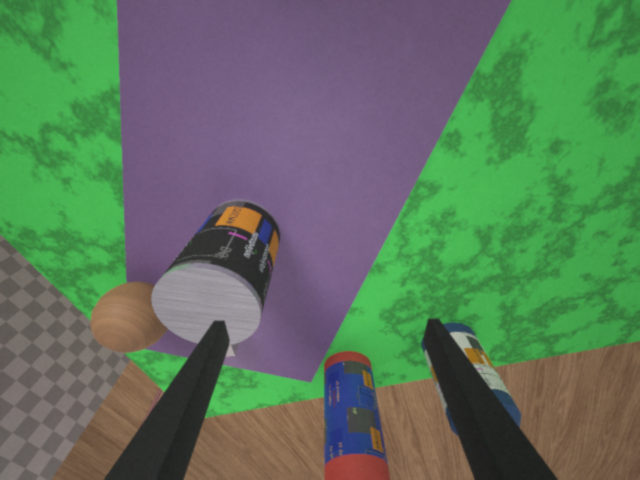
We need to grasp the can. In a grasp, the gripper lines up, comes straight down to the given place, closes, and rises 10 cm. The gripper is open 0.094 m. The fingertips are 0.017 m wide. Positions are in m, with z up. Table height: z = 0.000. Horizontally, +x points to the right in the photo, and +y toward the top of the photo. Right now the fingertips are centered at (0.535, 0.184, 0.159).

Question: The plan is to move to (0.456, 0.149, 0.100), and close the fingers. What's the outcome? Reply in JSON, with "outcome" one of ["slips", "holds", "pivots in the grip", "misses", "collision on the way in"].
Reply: {"outcome": "holds"}

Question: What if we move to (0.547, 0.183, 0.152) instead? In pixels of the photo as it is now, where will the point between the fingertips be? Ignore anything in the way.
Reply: (348, 319)

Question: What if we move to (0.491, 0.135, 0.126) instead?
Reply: (257, 341)
